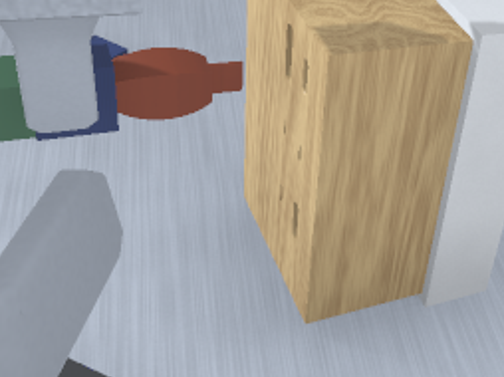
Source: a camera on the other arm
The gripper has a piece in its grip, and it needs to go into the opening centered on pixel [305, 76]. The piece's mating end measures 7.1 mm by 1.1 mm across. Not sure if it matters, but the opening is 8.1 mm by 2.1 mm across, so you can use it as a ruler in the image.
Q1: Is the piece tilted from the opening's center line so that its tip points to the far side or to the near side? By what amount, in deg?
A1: 1° to the near side
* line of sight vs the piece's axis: 77°
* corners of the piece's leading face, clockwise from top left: [242, 60], [243, 63], [242, 91], [240, 88]
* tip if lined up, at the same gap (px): [237, 84]
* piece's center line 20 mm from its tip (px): [135, 86]
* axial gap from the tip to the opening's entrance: 14.4 mm
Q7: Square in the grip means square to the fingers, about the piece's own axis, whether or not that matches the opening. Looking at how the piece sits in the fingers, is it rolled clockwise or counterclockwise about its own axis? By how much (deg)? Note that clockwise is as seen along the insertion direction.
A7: 4° clockwise
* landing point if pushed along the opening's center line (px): [311, 68]
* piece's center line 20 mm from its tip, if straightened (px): [136, 87]
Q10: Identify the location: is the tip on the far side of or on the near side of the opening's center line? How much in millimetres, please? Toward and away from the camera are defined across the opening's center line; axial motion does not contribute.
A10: 4.8 mm to the near side
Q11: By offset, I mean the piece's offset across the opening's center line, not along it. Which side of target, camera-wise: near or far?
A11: Near.
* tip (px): [242, 75]
